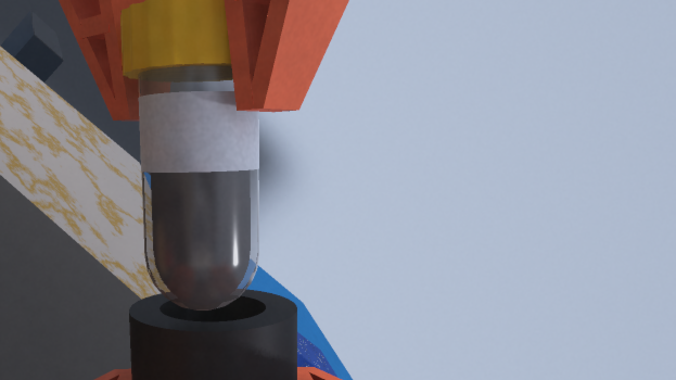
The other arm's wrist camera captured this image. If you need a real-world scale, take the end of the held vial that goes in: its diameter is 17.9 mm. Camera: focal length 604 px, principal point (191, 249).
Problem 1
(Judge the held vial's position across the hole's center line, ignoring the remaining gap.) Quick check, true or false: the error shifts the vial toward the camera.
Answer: True
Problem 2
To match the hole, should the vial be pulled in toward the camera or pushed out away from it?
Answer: Pushed out
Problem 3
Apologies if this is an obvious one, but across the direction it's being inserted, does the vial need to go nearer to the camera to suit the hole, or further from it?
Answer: further
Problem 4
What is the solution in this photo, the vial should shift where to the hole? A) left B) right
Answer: B
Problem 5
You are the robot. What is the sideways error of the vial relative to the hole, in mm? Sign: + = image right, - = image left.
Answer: -1.6 mm
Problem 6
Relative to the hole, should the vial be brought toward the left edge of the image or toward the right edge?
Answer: It should be brought toward the right edge.
